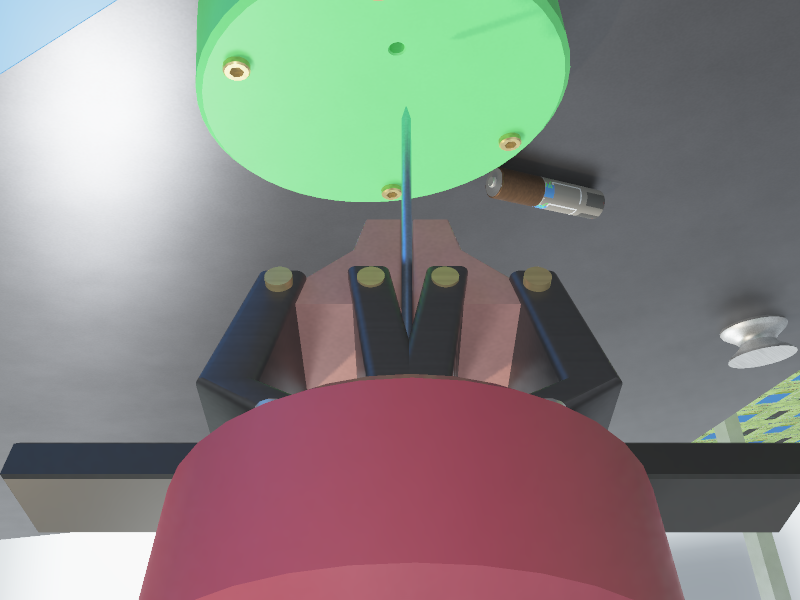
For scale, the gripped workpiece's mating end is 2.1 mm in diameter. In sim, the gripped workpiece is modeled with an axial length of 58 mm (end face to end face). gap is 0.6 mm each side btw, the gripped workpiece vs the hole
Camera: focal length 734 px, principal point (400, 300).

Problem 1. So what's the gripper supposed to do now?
Tilt the gripped workpiece's back end 6° right and 2° towards the camera, pivoting on its tip. Shift the gripped workpiece 2 mm towards the camera. Then slide it straight in.
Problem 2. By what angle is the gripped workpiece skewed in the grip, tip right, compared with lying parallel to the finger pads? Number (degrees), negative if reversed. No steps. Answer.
0
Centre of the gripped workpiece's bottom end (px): (406, 107)
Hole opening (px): (397, 49)
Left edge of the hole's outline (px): (389, 50)
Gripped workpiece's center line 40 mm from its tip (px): (406, 280)
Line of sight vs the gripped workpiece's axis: 54°
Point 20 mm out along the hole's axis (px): (406, 123)
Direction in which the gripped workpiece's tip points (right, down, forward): [0.00, -0.93, 0.37]
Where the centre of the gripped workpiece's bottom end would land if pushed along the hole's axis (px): (399, 55)
